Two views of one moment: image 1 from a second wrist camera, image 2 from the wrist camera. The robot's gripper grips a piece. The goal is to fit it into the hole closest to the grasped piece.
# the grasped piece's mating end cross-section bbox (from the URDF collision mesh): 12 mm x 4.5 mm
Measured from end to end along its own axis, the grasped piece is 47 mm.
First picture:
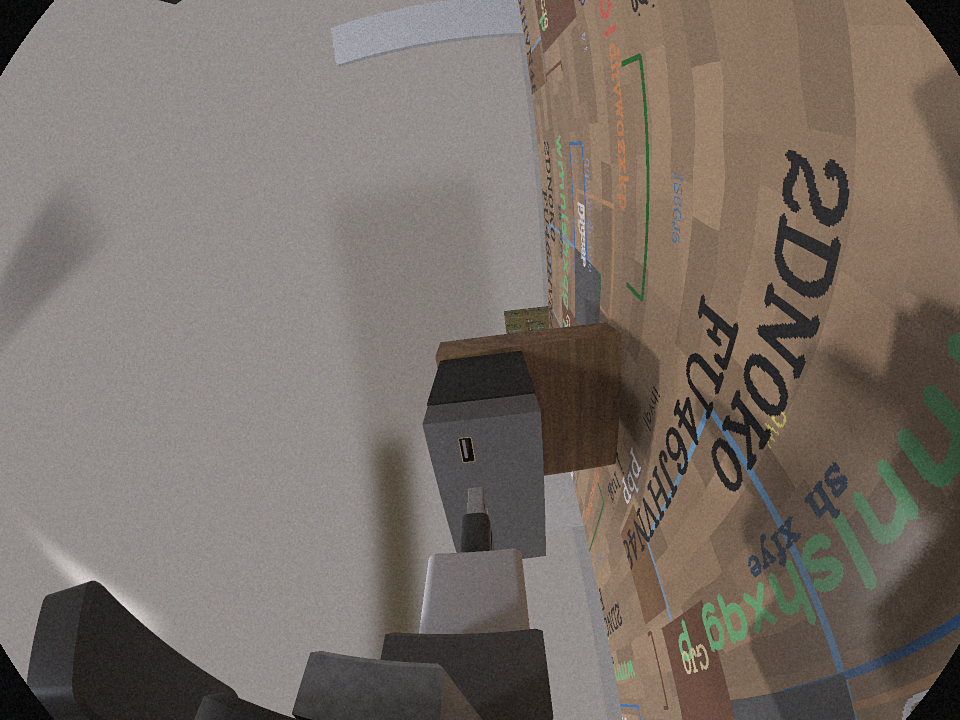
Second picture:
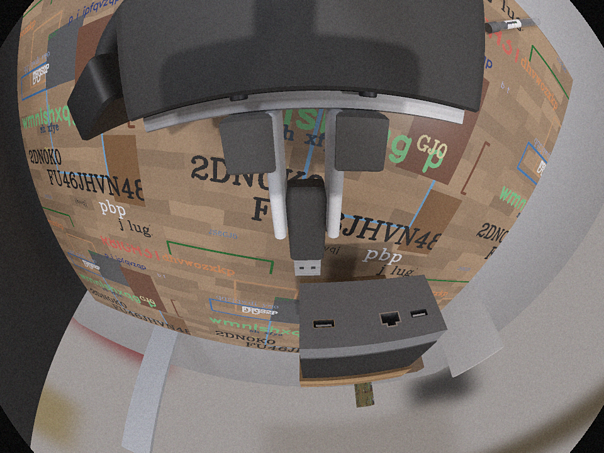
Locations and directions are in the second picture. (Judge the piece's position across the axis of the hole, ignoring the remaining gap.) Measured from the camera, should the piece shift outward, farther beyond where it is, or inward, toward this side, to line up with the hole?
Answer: Inward

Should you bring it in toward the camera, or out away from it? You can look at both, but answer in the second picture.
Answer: In toward the camera

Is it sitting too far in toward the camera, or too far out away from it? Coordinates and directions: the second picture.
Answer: Too far out away from it

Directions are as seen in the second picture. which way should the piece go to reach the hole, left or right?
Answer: right

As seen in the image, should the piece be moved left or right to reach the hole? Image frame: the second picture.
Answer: Right
